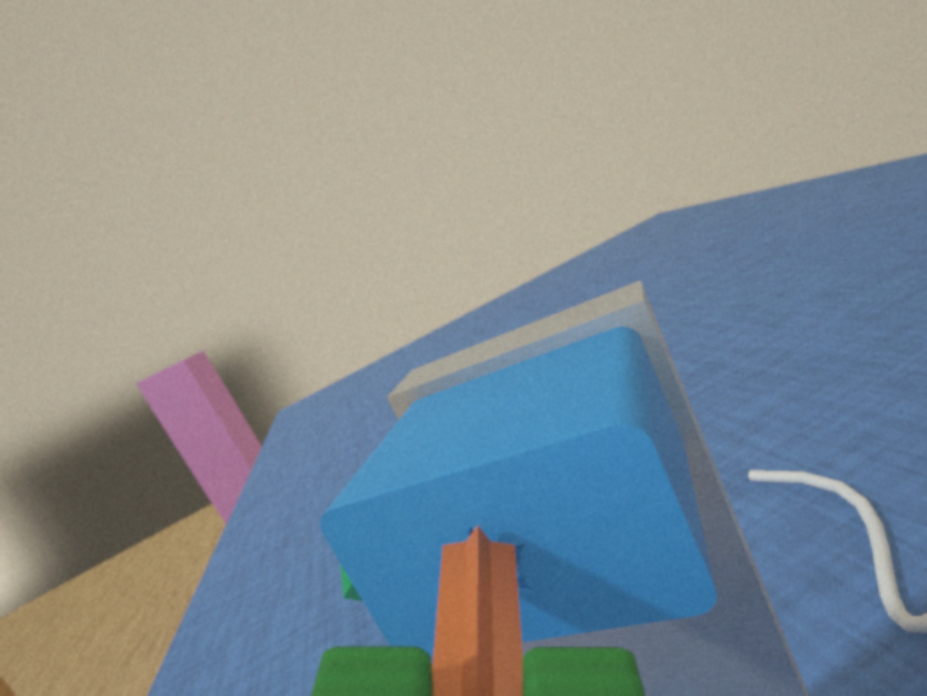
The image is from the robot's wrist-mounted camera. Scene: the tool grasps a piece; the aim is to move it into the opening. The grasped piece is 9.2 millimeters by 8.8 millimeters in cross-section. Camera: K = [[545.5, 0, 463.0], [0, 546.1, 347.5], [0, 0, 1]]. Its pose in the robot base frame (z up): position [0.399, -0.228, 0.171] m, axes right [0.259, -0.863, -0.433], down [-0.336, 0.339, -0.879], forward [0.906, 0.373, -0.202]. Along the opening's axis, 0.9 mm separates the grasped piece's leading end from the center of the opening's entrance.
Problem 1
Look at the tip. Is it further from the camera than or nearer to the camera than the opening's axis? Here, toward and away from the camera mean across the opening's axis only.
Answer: Nearer

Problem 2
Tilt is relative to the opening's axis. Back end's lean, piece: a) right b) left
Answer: a

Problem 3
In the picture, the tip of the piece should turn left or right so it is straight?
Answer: right

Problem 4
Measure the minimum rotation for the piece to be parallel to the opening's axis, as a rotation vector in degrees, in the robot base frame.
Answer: [0, 10, -10]

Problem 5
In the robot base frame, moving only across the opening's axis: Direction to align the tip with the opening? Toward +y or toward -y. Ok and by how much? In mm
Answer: +y, 0.1 mm

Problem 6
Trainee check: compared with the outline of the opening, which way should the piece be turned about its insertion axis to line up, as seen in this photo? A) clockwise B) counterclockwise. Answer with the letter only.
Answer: B

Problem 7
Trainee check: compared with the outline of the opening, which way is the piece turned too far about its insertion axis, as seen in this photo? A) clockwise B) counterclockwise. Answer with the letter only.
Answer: A

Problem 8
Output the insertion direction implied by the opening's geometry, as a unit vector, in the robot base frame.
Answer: [1.00, 0.00, 0.00]

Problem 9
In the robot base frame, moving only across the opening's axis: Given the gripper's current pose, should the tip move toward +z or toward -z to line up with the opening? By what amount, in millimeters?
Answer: -z, 3.3 mm

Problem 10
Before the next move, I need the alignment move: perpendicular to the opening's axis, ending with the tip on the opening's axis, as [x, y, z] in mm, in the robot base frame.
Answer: [0.0, 0.1, -3.3]
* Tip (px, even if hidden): [478, 551]
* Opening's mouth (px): [490, 566]
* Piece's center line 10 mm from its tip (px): [478, 617]
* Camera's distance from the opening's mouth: 7.8 cm
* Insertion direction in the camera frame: [0.26, -0.34, 0.91]
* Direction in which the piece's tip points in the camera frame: [0.03, -0.41, 0.91]
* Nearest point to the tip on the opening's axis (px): [488, 571]
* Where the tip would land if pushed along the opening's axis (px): [480, 546]
